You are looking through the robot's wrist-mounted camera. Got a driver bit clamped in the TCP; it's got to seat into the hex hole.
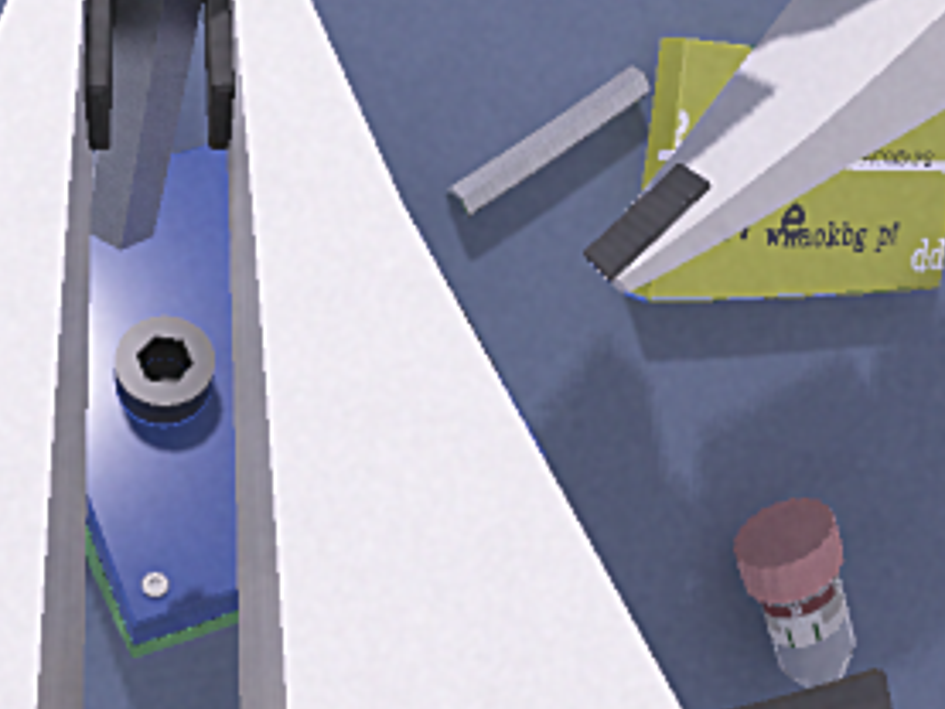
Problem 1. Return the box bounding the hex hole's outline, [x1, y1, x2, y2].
[136, 335, 192, 384]
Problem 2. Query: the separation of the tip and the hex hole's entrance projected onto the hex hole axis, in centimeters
6.3
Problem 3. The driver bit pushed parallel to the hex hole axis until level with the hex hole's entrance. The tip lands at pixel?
(123, 404)
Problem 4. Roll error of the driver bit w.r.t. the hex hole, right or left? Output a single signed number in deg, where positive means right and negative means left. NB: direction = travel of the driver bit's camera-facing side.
-20
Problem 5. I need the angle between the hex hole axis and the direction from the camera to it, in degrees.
22
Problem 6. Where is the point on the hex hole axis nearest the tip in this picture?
(177, 163)
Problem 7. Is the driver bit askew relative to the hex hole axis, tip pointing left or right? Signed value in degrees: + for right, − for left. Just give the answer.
-5
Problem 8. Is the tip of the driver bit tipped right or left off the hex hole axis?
Left
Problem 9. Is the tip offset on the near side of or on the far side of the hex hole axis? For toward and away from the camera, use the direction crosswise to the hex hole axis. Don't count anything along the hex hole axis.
Near side
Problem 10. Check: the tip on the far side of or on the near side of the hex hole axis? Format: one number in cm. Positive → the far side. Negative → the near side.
-0.8
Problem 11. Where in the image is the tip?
(120, 220)
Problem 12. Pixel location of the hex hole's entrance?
(164, 359)
